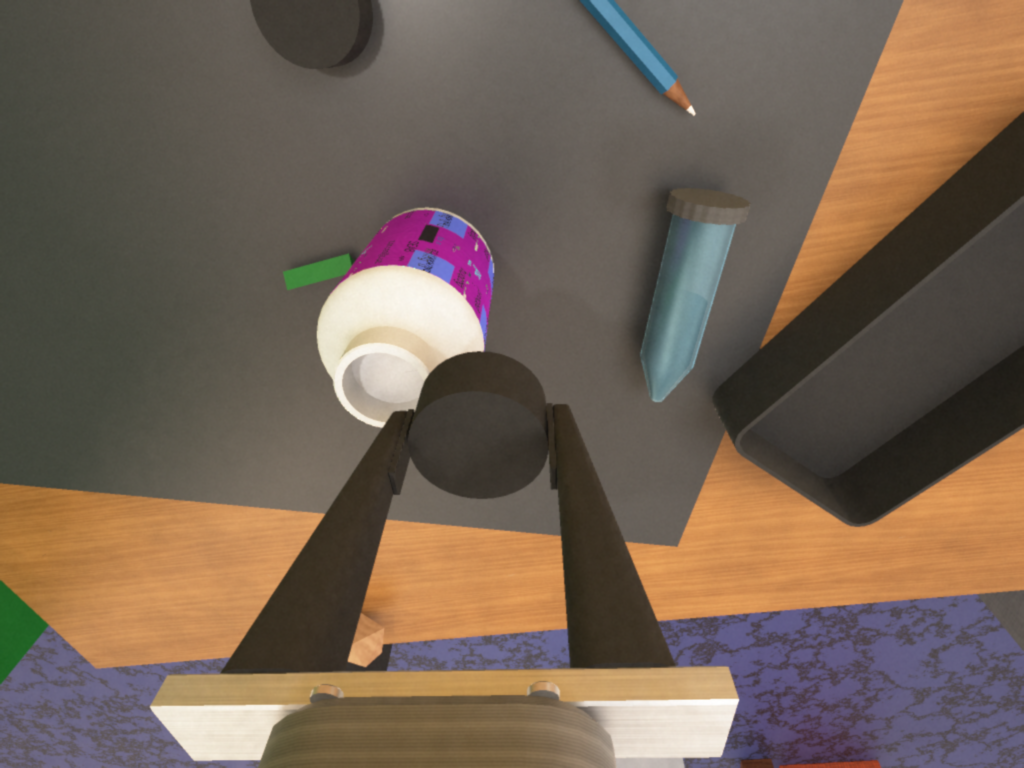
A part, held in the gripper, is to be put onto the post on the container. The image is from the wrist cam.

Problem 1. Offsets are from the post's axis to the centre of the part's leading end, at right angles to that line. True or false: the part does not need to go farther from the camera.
False
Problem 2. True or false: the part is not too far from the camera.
True
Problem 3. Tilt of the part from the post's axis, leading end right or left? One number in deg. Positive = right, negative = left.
-0.3
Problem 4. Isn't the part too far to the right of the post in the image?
Yes
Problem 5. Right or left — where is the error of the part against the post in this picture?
Right
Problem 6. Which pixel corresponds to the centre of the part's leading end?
(483, 405)
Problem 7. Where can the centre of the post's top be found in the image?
(384, 389)
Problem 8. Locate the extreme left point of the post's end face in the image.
(335, 376)
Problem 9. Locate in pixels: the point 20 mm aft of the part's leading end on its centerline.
(478, 446)
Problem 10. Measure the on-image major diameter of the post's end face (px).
100 px
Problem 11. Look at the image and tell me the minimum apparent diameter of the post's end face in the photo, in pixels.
79 px
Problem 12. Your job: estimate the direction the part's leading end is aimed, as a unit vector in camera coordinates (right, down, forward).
[0.02, -0.56, 0.83]
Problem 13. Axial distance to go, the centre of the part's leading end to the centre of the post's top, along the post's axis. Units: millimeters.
12 mm
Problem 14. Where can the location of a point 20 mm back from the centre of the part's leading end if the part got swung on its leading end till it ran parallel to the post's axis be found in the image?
(478, 445)
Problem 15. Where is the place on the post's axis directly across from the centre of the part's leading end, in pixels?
(375, 409)
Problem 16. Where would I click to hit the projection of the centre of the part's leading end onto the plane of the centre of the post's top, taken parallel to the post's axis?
(485, 384)
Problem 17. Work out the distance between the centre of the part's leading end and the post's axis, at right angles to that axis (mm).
35 mm
